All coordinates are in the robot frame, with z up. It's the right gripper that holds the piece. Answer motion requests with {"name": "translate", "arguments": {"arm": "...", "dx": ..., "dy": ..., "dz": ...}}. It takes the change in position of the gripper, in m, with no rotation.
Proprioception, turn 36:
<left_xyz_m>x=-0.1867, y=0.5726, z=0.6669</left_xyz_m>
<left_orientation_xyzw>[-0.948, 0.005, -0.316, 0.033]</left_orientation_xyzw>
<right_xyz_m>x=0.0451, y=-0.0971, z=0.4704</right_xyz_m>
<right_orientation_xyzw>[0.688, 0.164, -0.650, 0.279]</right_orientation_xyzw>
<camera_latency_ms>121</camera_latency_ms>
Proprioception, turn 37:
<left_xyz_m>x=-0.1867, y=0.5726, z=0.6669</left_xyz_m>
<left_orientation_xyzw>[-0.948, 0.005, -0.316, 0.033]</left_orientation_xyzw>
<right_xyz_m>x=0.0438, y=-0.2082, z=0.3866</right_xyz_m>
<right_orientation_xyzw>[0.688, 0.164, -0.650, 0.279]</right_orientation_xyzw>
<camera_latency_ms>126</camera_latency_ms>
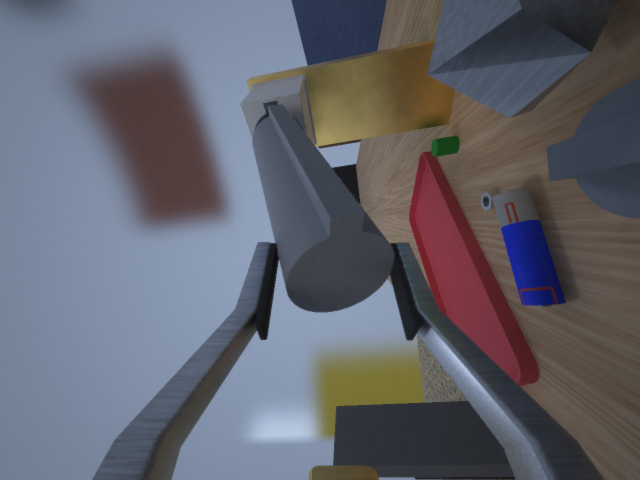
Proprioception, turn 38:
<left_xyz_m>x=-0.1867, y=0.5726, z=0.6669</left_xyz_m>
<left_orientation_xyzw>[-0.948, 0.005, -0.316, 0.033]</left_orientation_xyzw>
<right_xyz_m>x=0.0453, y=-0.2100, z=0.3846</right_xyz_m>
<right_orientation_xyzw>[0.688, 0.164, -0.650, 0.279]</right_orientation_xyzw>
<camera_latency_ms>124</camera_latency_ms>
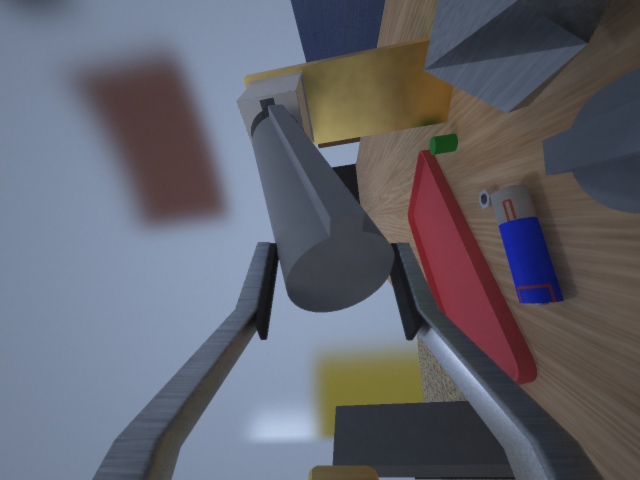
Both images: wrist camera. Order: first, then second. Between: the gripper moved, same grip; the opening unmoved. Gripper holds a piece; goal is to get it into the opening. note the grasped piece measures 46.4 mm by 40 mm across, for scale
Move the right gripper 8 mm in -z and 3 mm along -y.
{"name": "translate", "arguments": {"arm": "right", "dx": 0.0000, "dy": -0.0030, "dz": -0.0080}}
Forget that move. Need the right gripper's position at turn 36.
x=0.0451, y=-0.0971, z=0.4704
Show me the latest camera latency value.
124 ms
